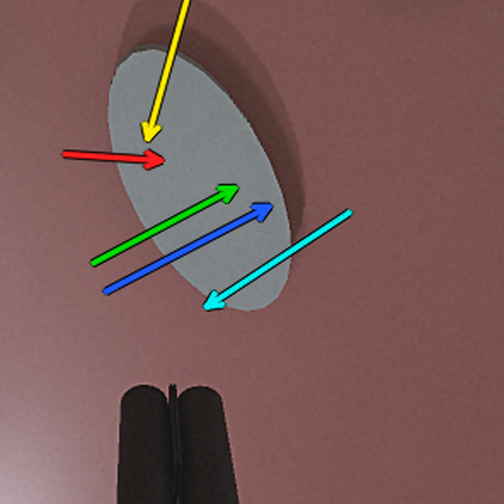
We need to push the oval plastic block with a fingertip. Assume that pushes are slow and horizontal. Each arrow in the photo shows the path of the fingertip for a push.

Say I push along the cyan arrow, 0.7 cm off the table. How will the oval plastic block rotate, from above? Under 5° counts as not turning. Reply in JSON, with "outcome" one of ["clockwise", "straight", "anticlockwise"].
{"outcome": "clockwise"}
